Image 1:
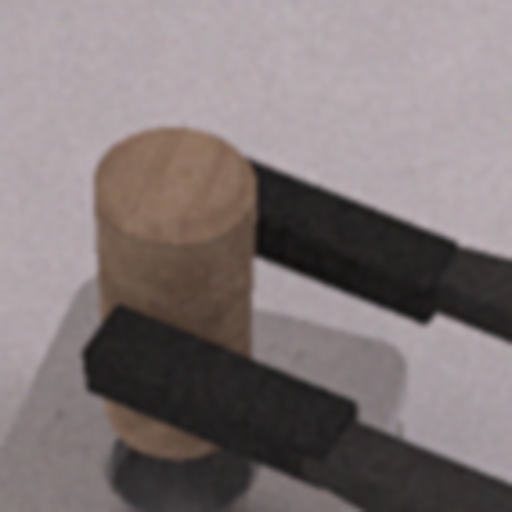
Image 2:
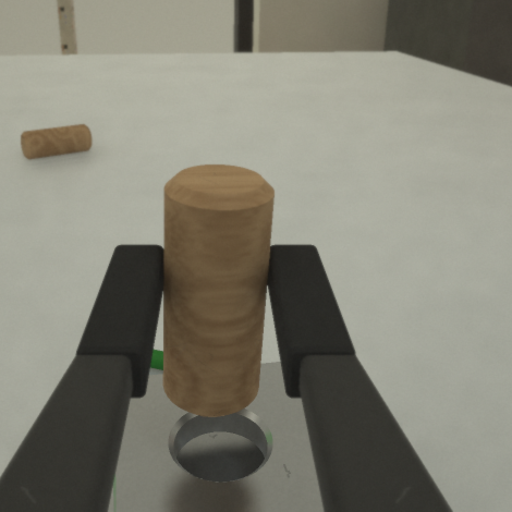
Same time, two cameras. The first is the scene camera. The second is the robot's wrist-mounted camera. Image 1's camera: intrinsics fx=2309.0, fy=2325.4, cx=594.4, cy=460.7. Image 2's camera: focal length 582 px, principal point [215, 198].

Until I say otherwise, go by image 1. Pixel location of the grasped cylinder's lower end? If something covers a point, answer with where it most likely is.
[177, 410]

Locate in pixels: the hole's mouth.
[182, 456]

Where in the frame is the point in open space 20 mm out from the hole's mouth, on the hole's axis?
[175, 352]

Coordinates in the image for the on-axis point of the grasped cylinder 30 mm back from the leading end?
[175, 232]

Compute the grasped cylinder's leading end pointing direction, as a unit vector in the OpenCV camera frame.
[-0.13, 0.60, 0.79]

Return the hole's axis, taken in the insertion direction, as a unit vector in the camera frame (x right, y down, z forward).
[-0.11, 0.58, 0.81]

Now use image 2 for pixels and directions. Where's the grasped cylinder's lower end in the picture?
[210, 390]

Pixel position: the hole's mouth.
[220, 439]

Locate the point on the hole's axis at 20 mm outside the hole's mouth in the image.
[220, 346]

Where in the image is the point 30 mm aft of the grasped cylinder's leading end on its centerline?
[217, 232]

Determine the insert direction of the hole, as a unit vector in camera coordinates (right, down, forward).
[0.00, 0.94, 0.35]

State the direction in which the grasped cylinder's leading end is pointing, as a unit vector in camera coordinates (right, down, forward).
[-0.04, 0.93, 0.37]

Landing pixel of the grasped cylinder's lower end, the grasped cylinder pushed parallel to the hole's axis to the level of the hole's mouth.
[210, 443]

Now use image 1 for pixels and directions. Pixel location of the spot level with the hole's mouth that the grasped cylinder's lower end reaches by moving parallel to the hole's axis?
[181, 469]

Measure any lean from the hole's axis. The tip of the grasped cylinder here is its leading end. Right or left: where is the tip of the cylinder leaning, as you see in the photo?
left

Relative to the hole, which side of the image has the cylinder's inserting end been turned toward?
Left

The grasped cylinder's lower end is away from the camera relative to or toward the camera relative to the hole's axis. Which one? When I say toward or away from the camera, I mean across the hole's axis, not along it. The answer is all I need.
Toward

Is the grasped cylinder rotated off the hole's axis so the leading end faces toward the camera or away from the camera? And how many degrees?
Toward, 1°

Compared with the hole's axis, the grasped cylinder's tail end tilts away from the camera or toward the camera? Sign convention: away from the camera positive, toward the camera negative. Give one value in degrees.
1
